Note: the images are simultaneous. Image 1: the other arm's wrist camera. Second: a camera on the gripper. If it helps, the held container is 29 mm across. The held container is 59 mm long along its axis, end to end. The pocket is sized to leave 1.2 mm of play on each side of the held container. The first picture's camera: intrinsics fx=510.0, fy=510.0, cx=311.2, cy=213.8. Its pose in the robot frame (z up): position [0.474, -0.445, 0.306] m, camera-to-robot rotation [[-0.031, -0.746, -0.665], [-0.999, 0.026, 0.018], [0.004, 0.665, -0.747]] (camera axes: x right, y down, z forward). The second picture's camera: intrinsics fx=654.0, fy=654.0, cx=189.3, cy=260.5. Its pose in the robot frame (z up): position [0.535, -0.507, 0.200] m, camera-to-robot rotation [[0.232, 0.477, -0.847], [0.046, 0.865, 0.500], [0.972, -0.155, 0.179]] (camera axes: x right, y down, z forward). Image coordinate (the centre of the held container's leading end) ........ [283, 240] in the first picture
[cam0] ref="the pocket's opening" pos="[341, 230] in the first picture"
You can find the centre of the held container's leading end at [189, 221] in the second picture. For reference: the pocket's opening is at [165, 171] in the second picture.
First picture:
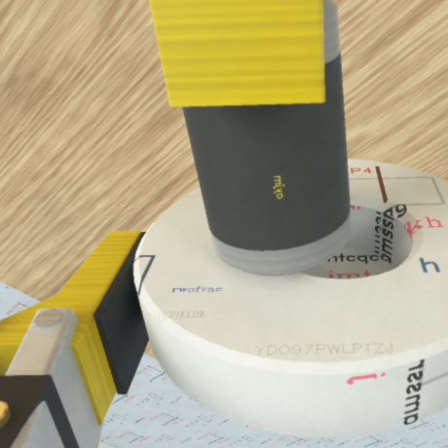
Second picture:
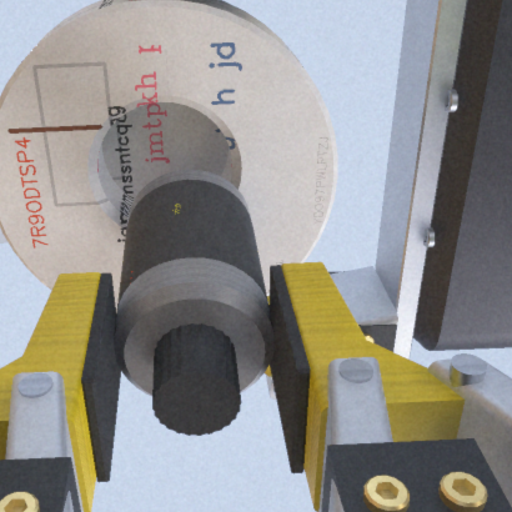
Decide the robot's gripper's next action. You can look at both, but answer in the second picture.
Tilt the held container's tail end 3.5° towards the camera, pivoting on its leading end. Shift the held container 5 mm left and 12 mm towards the camera. Then push it straight in.
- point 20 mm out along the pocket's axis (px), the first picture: [341, 145]
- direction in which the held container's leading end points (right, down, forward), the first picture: [0.09, 0.87, 0.49]
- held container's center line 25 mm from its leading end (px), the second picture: [191, 282]
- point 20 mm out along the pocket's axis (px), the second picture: [163, 209]
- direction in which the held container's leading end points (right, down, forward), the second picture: [-0.02, -0.55, 0.83]
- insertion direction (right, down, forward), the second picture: [-0.02, -0.50, 0.87]
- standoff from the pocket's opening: 1 mm
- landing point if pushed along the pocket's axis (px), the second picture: [189, 219]
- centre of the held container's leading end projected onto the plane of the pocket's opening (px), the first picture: [283, 244]
